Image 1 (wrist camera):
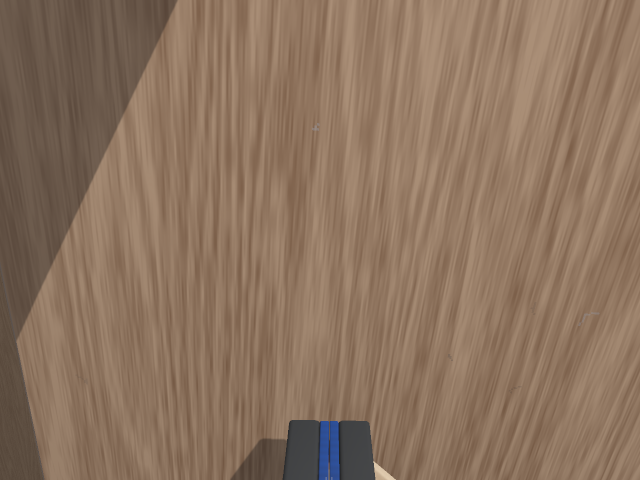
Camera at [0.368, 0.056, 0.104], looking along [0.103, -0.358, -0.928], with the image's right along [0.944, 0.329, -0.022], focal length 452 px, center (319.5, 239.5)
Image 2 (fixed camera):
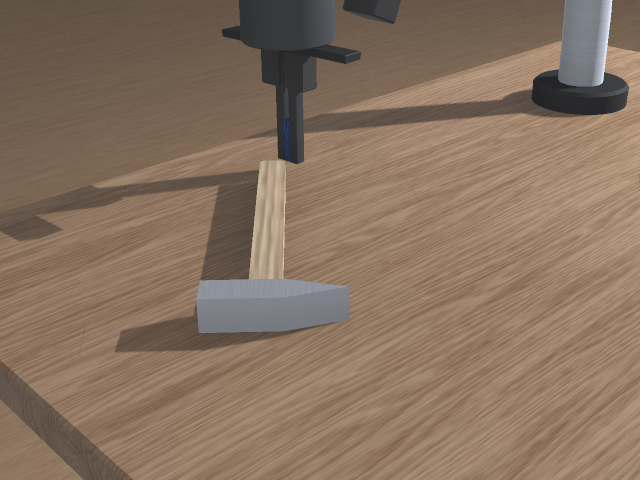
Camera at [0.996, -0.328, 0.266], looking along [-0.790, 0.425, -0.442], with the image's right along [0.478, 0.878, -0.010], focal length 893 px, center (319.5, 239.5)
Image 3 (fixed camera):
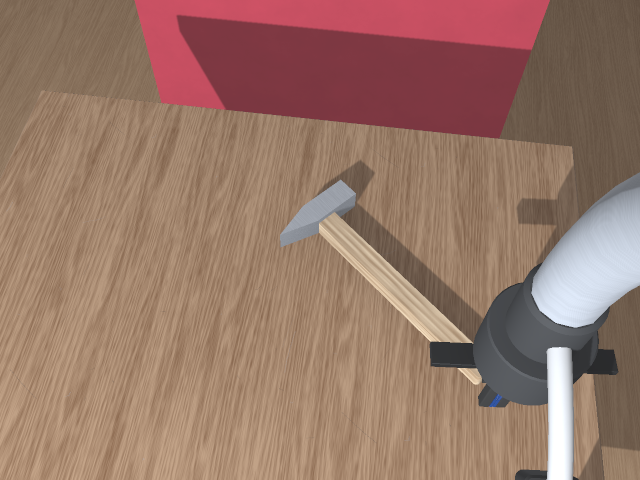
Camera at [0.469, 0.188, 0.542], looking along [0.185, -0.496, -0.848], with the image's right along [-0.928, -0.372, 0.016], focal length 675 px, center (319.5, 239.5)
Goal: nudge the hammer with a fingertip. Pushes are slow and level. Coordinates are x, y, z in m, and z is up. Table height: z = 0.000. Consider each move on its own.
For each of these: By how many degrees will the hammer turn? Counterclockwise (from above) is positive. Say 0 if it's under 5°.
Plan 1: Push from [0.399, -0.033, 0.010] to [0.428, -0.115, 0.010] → 22
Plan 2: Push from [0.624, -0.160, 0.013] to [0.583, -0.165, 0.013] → -21
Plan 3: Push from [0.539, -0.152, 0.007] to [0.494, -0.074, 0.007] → -19
